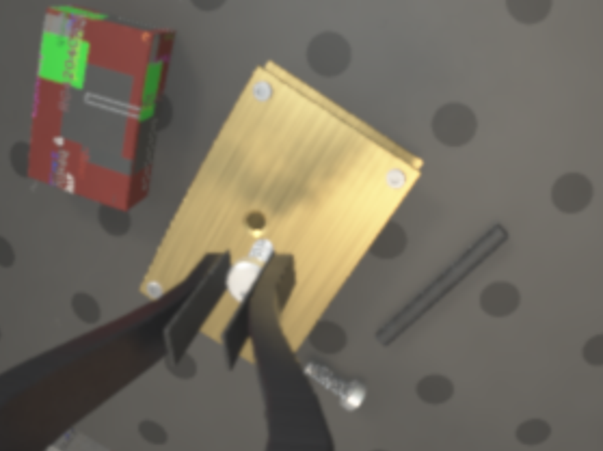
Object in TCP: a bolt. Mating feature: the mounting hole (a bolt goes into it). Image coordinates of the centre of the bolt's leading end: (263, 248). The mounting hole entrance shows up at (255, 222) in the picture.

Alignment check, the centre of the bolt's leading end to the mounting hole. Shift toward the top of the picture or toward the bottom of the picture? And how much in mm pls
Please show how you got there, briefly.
Tip at (263, 248), mounting hole at (255, 222)
Gap along the axis ≈ 22.1 mm
Pushed straight in, it lands at (282, 220)
Its miss has a component of 2.4 px toward the top of the picture
Scale that way ≈ 2.97 px/mm
Offset = 2.4 / 2.97 = 0.8 mm
=> Down, 0.8 mm
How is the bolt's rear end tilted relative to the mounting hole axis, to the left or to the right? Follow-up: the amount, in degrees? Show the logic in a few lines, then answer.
Tip at (263, 248)
20 mm back along its center line: (250, 279)
If it were straight, that would be at (243, 279)
The difference has a component of 7.1 px to the right
At about 3.72 px/mm, that's 7.1 / 3.72 = 1.9 mm
Its rear end leans asin(1.9 / 20) = 5° that way, so its tip points to the left
=> Right, 5 deg
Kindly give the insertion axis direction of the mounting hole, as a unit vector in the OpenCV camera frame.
[0.00, -0.29, 0.96]
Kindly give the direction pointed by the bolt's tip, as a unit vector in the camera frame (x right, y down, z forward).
[-0.10, -0.29, 0.95]
